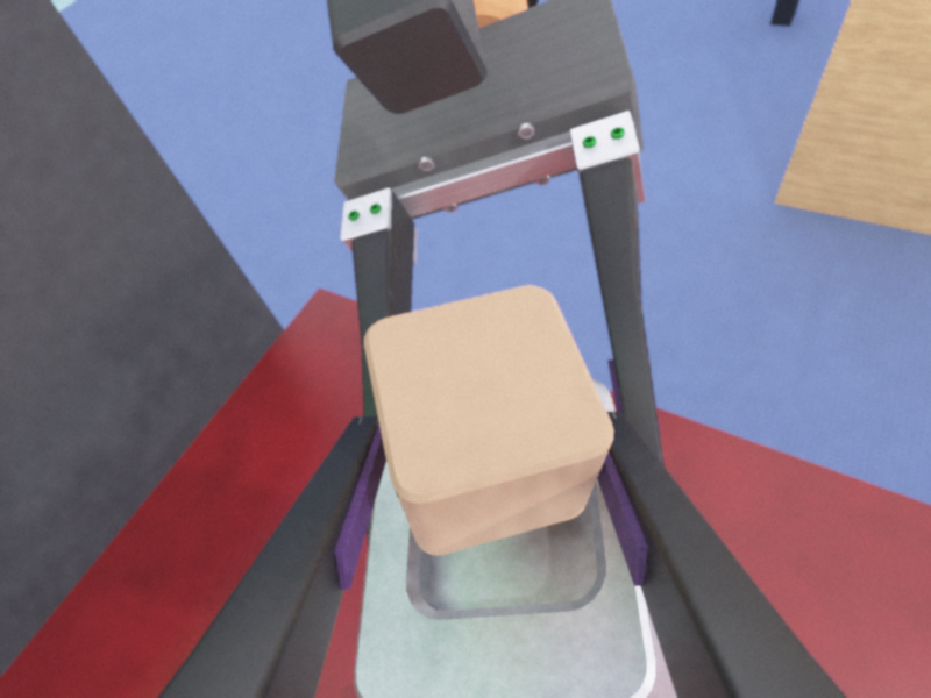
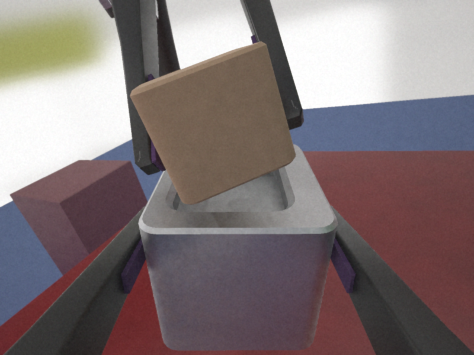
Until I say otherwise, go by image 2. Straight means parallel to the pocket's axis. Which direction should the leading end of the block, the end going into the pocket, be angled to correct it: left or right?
left

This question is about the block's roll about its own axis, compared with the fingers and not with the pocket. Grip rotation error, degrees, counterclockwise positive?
+15°

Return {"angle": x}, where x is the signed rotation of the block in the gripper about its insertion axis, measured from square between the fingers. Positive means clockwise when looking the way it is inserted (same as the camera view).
{"angle": -15}

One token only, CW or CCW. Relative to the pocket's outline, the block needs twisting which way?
CW

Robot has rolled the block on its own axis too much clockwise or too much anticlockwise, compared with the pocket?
anticlockwise

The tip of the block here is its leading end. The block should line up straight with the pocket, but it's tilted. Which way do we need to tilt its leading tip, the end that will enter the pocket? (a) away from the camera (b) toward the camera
a

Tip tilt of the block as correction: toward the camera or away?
As correction, the tip should be tilted 3° away from the camera.

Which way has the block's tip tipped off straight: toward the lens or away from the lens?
Toward the lens, by 3°.

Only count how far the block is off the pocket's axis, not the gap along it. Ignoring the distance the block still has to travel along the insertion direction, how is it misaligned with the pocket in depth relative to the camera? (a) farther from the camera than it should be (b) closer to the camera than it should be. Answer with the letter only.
b

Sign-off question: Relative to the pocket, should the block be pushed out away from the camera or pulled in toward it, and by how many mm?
Out away from the camera, 7.9 mm

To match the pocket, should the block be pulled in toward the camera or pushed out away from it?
Pushed out
